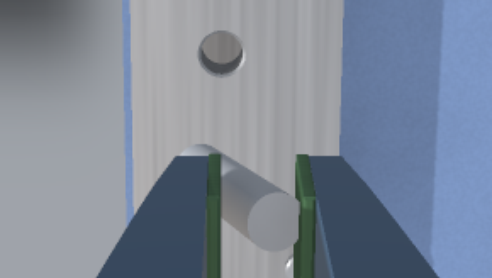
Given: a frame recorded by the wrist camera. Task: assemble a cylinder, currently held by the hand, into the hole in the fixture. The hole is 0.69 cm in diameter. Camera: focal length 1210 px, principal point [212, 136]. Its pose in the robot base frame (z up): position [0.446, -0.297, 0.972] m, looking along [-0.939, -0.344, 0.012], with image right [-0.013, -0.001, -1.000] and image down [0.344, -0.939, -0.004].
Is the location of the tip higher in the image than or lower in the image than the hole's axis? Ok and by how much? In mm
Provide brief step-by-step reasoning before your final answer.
Tip at [199, 168], hole at [221, 54]
Gap along the axis ≈ 43.0 mm
Pushed straight in, it lands at [205, 93]
Its miss has a component of 39.4 px toward the bottom of the picture
Scale that way ≈ 5.95 px/mm
Offset = 39.4 / 5.95 = 6.6 mm
Answer: 6.6 mm lower

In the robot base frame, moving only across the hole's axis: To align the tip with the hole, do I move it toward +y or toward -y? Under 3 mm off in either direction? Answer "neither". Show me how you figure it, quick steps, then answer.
Move to the right ≈ 2.6 mm, along [0.00, 0.00, -1.00]
Move toward the bottom of the picture ≈ -6.6 mm, along [0.08, -1.00, 0.00]
y: 2.6 × 0.0 + -6.6 × -1.0 = 6.6 mm
Answer: +y

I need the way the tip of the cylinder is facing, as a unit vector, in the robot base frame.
[-0.94, -0.16, 0.31]

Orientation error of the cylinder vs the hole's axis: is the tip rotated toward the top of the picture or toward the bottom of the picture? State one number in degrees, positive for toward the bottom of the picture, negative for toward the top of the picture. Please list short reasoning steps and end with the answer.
Tip at [199, 168]
20 mm back along its center line: [249, 203]
If it were straight, that would be at [195, 218]
The difference has a component of 13.0 px toward the top of the picture
At about 8.24 px/mm, that's 13.0 / 8.24 = 1.6 mm
Its tail end leans asin(1.6 / 20) = 5° that way, so its tip points toward the bottom of the picture
Answer: +5

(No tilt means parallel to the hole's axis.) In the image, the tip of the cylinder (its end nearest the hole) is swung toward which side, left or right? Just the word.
left

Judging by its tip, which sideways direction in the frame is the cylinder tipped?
Left

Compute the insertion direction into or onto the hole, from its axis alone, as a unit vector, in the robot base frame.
[-1.00, -0.08, 0.00]
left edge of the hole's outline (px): [200, 54]
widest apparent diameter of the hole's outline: 42 px
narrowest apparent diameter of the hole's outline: 41 px
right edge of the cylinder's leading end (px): [223, 167]
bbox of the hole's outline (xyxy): [200, 33, 242, 74]
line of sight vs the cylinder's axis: 20°
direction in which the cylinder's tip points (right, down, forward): [-0.29, -0.17, 0.94]
